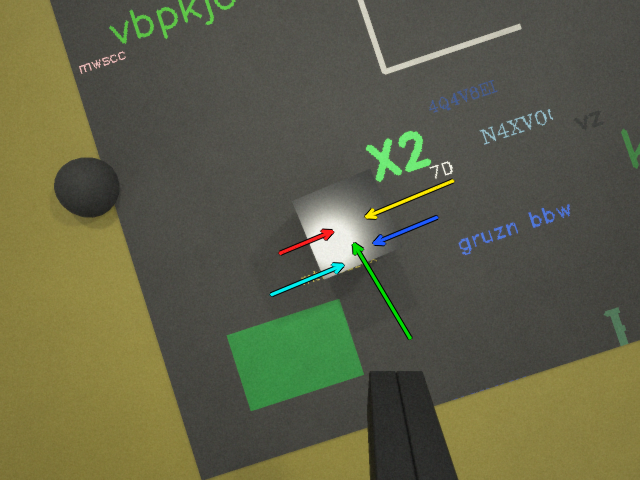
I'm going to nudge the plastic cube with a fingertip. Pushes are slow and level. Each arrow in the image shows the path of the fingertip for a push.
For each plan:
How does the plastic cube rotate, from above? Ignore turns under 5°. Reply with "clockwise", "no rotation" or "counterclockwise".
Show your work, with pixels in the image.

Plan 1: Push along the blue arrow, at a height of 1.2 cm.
Center of mass: (345, 226)
Path: (436, 217) to (375, 243)
Looking along the push, its line passes 1.4 cm left of the center of mass.
Pushing on the left turns it clockwise.
Answer: clockwise
